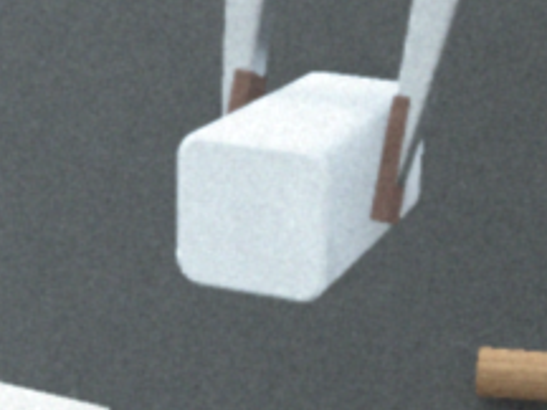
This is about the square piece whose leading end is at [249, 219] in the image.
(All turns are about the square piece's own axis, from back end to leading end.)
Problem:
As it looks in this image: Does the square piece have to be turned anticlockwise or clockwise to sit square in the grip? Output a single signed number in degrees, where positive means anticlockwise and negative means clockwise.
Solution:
-2.0
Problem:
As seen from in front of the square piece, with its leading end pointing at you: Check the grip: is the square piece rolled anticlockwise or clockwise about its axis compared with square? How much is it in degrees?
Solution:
Anticlockwise, 2.0°
